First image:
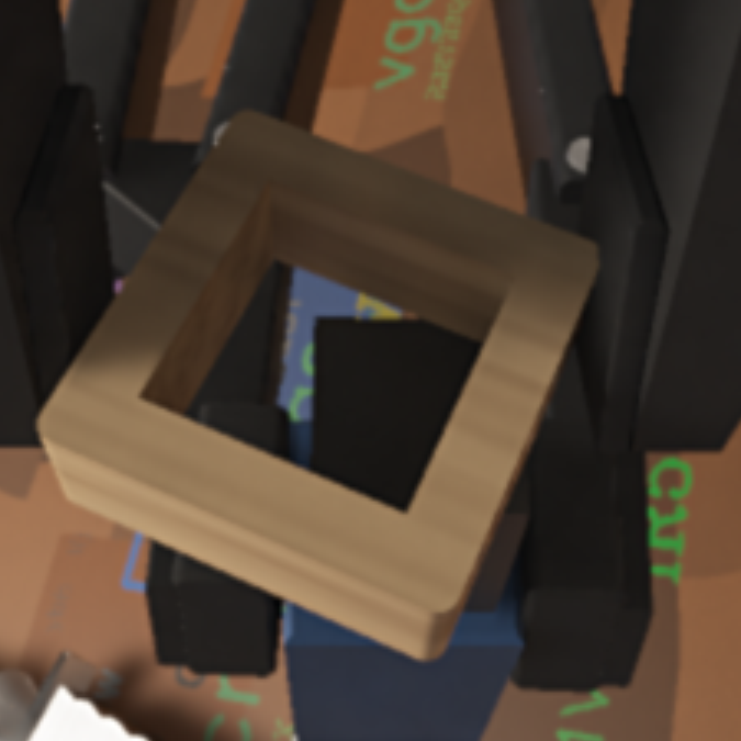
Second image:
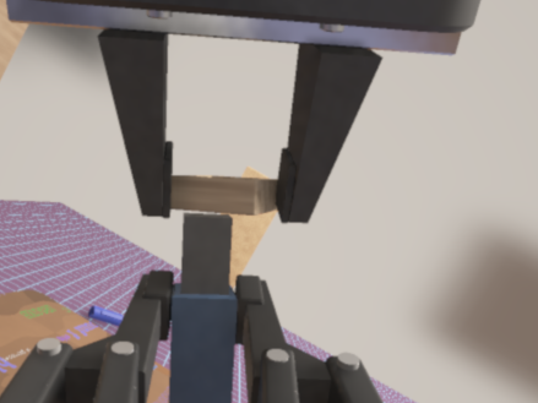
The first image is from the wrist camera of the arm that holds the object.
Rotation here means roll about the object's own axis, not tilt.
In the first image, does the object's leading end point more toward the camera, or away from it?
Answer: Away

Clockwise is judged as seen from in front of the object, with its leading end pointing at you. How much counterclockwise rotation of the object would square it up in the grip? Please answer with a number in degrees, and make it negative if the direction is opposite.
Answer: -24

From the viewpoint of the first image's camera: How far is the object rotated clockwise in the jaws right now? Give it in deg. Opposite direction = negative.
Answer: 24

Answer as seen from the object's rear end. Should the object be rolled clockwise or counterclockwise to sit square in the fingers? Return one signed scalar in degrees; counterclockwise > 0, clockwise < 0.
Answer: 24

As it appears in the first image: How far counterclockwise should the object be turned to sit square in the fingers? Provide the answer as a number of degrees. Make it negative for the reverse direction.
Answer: 24
